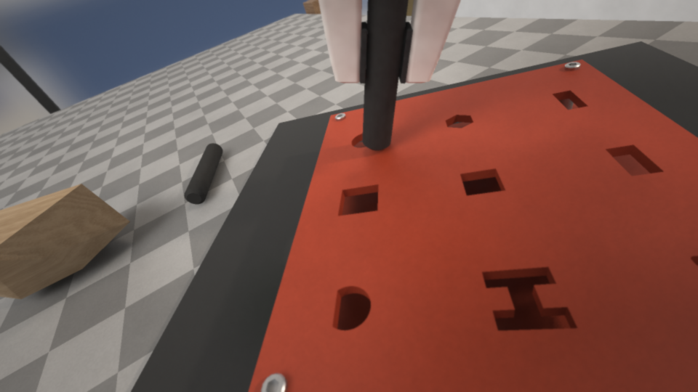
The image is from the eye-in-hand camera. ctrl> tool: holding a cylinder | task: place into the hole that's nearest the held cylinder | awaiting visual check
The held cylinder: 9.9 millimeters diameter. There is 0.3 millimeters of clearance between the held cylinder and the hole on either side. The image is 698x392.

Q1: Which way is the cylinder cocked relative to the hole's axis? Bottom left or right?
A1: left
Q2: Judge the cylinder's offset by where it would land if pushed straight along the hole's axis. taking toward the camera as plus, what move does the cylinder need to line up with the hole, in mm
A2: -7.6 mm
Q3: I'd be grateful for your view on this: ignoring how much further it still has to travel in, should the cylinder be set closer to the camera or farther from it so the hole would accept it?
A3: farther
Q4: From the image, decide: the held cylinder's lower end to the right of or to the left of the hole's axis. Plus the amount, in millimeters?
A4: 3.5 mm right
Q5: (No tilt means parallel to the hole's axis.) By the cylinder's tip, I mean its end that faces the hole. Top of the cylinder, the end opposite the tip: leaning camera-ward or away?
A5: Camera-ward
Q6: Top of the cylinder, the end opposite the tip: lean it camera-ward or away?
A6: Away
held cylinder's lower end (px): [376, 144]
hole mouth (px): [364, 139]
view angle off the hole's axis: 61°
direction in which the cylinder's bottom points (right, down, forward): [0.00, 0.69, 0.73]
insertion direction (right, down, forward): [0.27, 0.74, 0.62]
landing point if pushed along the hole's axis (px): [377, 147]
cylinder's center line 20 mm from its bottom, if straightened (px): [362, 90]
